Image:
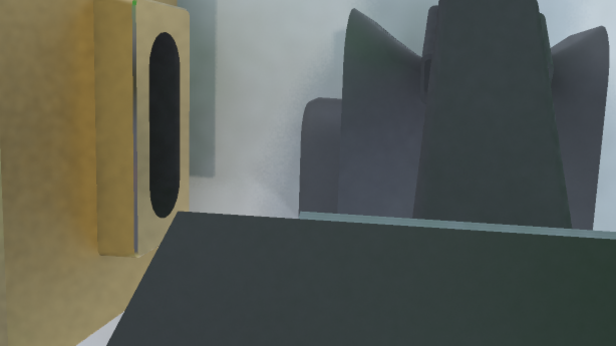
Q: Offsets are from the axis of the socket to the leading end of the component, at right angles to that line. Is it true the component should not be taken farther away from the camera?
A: Yes

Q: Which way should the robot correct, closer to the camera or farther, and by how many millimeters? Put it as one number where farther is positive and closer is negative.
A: -1.2 mm

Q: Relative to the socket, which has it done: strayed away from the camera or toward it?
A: away

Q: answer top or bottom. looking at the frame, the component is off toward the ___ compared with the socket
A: bottom

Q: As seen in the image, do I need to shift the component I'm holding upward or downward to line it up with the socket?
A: upward
